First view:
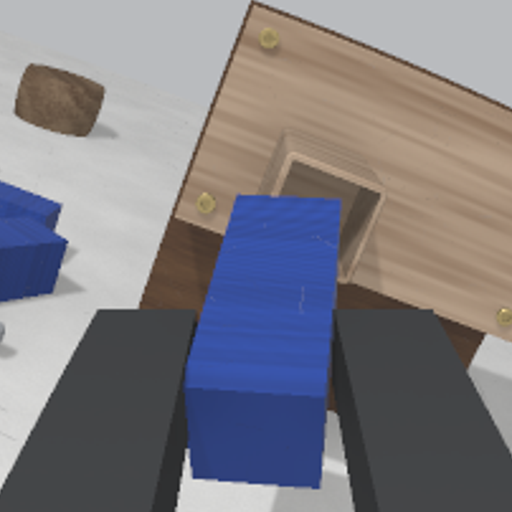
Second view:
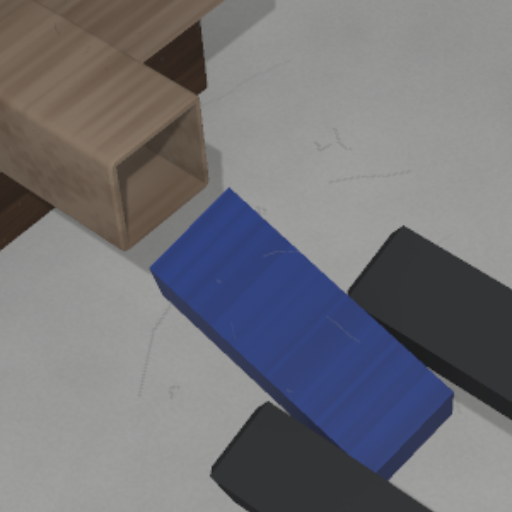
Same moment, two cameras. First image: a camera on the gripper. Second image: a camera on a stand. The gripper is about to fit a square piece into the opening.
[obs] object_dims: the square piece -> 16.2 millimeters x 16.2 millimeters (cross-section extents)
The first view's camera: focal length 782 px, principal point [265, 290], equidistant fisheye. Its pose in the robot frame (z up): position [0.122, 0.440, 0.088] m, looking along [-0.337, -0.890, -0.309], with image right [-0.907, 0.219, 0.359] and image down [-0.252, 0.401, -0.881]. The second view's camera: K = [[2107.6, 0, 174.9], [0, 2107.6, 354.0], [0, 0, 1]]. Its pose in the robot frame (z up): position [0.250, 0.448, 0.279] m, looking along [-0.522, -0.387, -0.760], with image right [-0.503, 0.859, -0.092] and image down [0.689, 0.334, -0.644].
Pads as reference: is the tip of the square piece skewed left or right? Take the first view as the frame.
right

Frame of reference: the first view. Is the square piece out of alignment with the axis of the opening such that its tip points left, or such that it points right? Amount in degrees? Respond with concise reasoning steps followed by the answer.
Tip at [288, 240]
30 mm back along its center line: [266, 366]
If it were straight, that would be at [295, 306]
The difference has a component of 28.0 px left
At about 7.91 px/mm, that's 28.0 / 7.91 = 3.5 mm
Its back end leans asin(3.5 / 30) = 7° that way, so its tip points right
Answer: right, 7°

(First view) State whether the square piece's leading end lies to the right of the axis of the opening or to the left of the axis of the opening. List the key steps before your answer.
Tip at [288, 240], opening at [319, 220]
Gap along the axis ≈ 11.4 mm
Pushed straight in, it lands at [286, 222]
Its miss has a component of 33.0 px left
Scale that way ≈ 5.74 px/mm
Offset = 33.0 / 5.74 = 5.7 mm
Answer: left

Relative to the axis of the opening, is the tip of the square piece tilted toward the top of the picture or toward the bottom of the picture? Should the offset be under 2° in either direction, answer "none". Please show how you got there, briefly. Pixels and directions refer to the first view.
Tip at [288, 240]
30 mm back along its center line: [266, 366]
If it were straight, that would be at [295, 306]
The difference has a component of 65.4 px toward the bottom of the picture
At about 7.29 px/mm, that's 65.4 / 7.29 = 9.0 mm
Its back end leans asin(9.0 / 30) = 17° that way, so its tip points toward the top of the picture
Answer: up

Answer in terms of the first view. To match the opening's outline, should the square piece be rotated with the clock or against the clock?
with

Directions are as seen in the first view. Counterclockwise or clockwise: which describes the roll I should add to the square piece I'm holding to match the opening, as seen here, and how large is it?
Clockwise, 21°.
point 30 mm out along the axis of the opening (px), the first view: [334, 273]
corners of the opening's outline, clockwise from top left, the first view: [293, 159], [382, 194], [345, 278], [258, 246]
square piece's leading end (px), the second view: [195, 242]
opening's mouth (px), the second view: [162, 175]
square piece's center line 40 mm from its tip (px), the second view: [397, 429]
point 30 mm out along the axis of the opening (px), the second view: [314, 270]
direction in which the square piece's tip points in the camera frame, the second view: [-0.71, -0.67, 0.23]
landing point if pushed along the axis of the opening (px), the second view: [139, 206]
